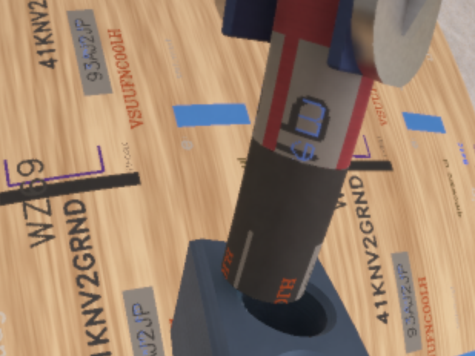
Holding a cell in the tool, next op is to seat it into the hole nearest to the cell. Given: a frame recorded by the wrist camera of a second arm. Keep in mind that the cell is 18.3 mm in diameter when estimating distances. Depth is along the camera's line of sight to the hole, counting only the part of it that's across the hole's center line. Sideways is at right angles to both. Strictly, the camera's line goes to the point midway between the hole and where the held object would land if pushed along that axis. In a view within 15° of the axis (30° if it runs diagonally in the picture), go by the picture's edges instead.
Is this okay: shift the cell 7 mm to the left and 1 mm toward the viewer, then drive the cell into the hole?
No. That move goes the wrong way. Move the cell 7 mm to the right and 1 mm toward the viewer. Then guide it straight in.
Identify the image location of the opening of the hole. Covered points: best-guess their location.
(287, 300)
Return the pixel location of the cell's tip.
(262, 277)
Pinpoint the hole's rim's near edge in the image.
(279, 326)
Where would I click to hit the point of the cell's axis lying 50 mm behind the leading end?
(328, 35)
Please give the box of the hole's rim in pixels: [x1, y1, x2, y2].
[243, 273, 329, 331]
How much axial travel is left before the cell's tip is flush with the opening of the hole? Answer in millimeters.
2 mm
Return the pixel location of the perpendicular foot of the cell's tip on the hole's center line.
(291, 291)
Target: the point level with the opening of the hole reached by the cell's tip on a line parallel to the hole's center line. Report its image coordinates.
(259, 286)
